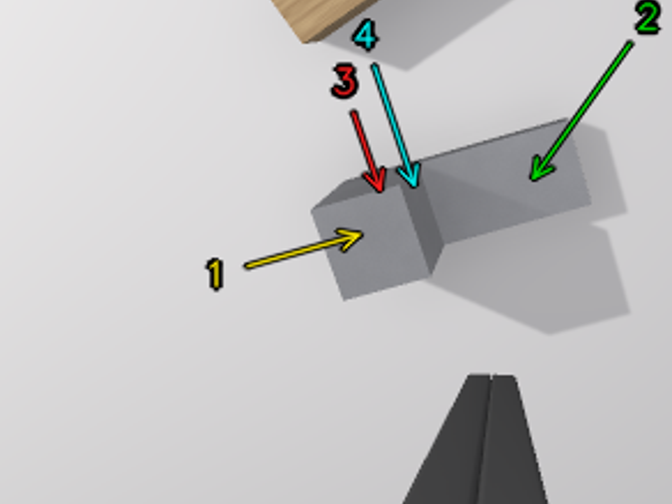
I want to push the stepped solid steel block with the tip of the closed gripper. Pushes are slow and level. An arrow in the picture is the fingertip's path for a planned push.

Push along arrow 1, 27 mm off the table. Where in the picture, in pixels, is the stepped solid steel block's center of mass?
(419, 212)

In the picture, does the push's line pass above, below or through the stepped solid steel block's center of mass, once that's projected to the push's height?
Through it

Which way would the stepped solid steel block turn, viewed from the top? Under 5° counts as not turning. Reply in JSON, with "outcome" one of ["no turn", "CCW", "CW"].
{"outcome": "no turn"}
